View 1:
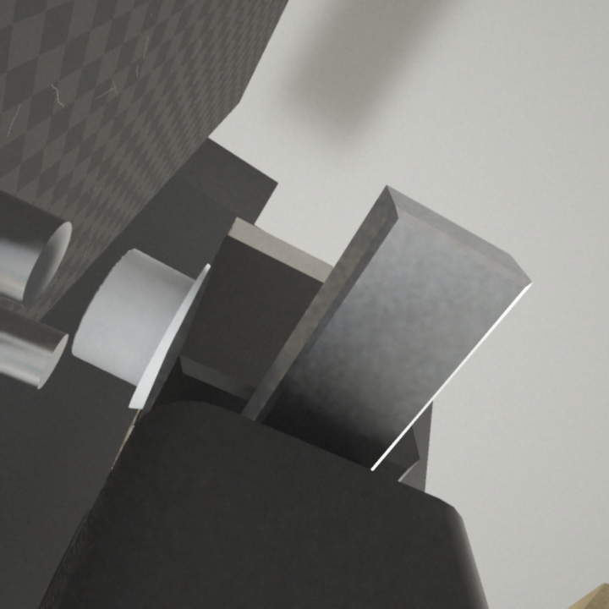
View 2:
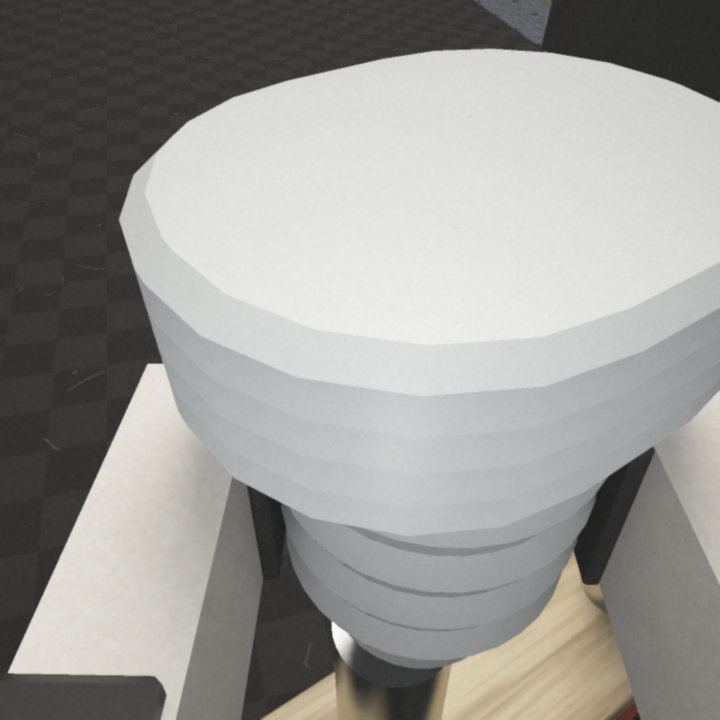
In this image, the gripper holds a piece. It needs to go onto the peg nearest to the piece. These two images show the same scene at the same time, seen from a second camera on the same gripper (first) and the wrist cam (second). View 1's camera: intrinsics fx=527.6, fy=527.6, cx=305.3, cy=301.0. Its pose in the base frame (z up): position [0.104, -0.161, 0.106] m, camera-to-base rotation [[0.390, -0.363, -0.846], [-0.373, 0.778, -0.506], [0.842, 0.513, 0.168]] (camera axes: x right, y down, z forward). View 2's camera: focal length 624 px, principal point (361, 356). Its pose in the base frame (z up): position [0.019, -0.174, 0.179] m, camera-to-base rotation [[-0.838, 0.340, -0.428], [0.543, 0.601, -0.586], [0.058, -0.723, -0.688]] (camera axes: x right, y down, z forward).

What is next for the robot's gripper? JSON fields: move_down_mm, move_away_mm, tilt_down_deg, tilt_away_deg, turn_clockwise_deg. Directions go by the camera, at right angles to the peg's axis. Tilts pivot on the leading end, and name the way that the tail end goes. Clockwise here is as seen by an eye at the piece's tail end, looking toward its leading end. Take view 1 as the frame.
{"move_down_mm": -2.3, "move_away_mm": -1.8, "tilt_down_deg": -3, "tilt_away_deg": 4, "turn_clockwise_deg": 0}
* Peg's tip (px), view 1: (48, 264)
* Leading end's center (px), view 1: (105, 301)
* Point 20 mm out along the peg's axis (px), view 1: (133, 302)
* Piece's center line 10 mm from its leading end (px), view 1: (144, 321)
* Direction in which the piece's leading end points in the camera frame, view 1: [-0.87, -0.47, -0.14]
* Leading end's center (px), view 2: (416, 575)
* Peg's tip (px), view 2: (394, 623)
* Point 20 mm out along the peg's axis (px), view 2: (398, 554)
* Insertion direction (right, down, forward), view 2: [0.00, 0.78, 0.62]
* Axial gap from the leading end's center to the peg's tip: 0.0141 m
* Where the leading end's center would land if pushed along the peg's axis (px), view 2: (412, 622)
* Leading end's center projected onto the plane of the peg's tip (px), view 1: (45, 274)
